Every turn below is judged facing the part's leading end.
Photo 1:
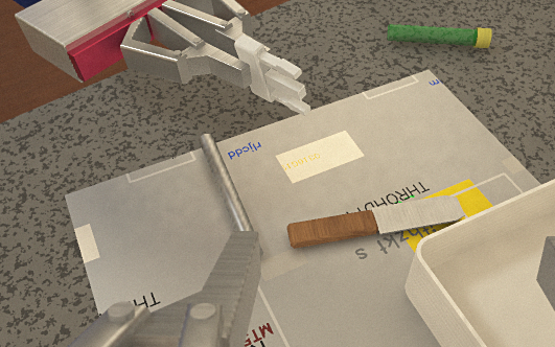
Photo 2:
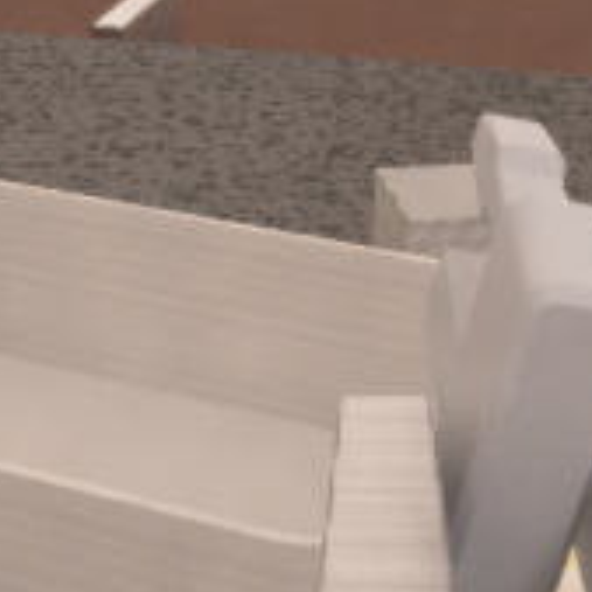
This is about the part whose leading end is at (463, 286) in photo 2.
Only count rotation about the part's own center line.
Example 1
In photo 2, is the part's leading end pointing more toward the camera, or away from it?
away
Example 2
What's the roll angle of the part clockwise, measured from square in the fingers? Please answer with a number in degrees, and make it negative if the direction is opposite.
-11.6
